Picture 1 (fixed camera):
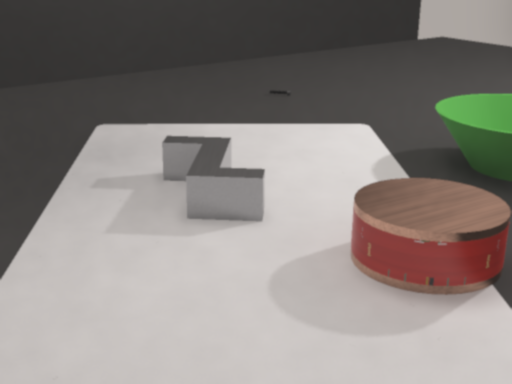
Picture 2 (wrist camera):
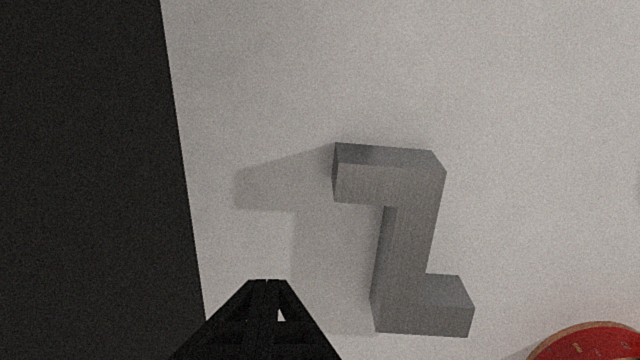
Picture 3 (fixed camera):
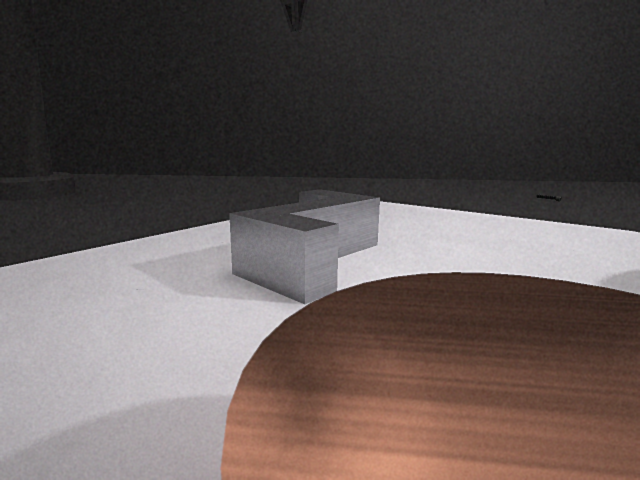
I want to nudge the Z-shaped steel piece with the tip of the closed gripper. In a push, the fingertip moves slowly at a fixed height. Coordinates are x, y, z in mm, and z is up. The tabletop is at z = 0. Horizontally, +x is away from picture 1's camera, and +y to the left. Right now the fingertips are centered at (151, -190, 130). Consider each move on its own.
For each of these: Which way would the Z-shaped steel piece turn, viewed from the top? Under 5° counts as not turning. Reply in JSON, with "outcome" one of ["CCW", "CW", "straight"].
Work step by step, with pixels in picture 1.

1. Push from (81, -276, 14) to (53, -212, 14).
Center of mass: (210, 175)
Path: (248, 183) to (148, 196)
Looking along the push, its line passes 25 mm left of the center of mass.
Pushing on the left turns it clockwise.
Answer: {"outcome": "CW"}

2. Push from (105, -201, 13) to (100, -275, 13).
Center of mass: (210, 175)
Path: (143, 172) to (246, 175)
Looking along the push, its line passes 5 mm left of the center of mass.
Pushing on the left turns it clockwise.
Answer: {"outcome": "CW"}

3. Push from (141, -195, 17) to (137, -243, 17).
Center of mass: (210, 175)
Path: (142, 153) to (205, 155)
Looking along the push, its line passes 40 mm left of the center of mass.
Pushing on the left turns it clockwise.
Answer: {"outcome": "CW"}
